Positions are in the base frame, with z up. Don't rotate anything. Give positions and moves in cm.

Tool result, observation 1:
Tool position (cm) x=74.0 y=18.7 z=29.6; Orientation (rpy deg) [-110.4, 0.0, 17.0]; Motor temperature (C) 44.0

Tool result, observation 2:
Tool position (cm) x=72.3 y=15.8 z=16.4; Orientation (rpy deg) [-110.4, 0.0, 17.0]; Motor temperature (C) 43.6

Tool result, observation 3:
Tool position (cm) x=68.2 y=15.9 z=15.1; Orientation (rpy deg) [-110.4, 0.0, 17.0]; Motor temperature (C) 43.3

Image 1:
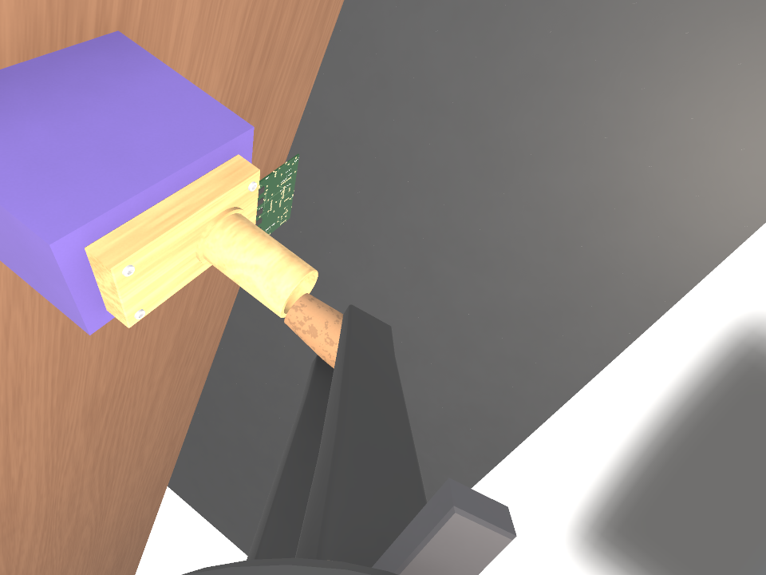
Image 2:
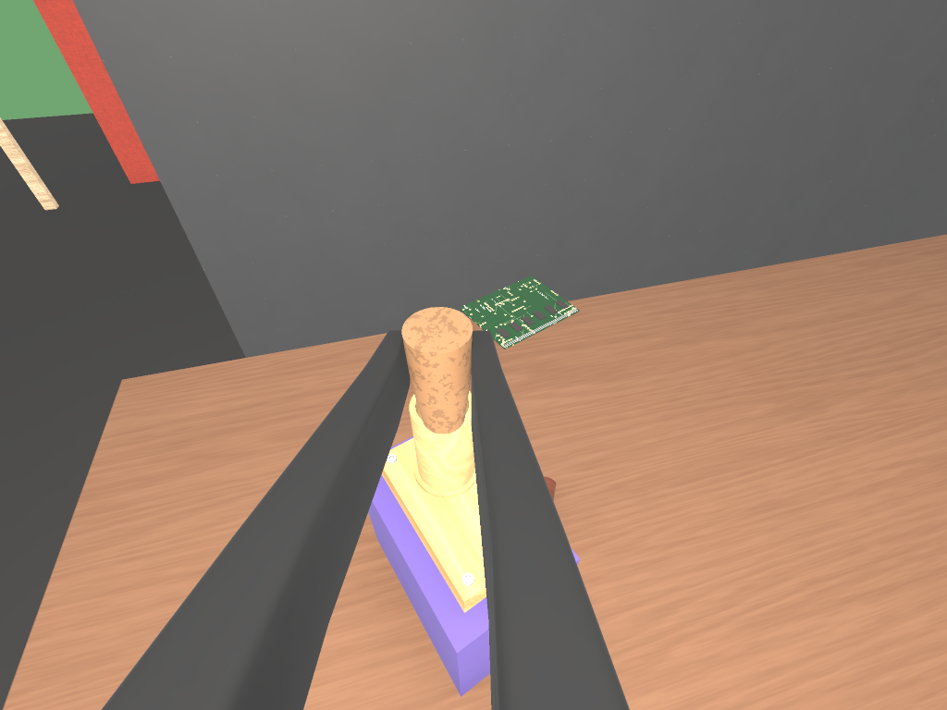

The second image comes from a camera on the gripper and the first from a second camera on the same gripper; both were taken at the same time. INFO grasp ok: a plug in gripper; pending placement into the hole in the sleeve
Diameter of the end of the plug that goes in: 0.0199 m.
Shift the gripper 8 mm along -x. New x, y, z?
x=67.4 y=15.9 z=15.1
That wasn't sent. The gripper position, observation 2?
x=72.3 y=15.8 z=16.4
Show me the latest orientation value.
[-110.4, 0.0, 17.0]
